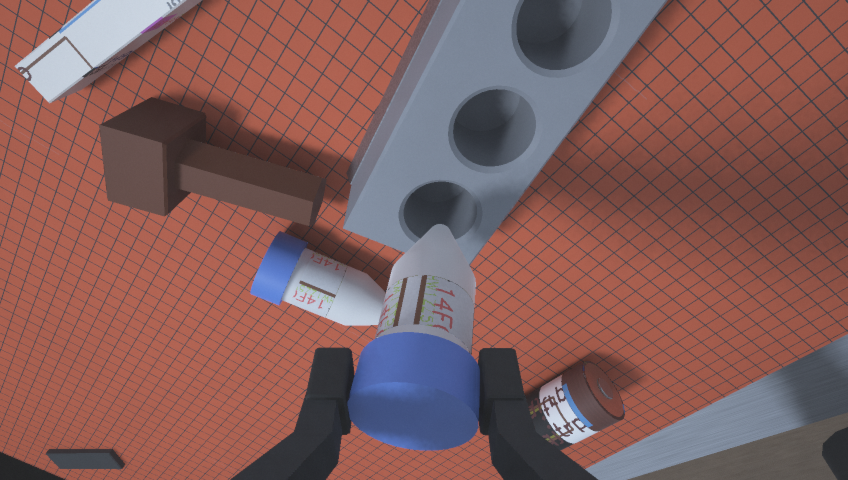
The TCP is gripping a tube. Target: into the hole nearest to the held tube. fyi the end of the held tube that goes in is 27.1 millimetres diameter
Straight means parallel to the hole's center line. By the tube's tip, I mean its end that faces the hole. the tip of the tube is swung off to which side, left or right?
right

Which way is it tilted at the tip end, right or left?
right

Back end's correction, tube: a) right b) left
a

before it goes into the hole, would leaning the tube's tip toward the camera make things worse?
yes

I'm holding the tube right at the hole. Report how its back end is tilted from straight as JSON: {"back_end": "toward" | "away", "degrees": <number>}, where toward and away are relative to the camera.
{"back_end": "away", "degrees": 4}

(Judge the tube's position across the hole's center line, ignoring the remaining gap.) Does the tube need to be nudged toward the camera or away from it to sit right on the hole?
Away from it
